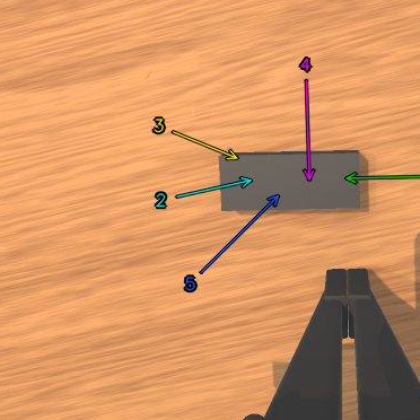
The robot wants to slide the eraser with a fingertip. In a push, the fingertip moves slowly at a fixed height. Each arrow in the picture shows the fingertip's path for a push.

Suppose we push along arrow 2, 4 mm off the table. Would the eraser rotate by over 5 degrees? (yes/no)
no
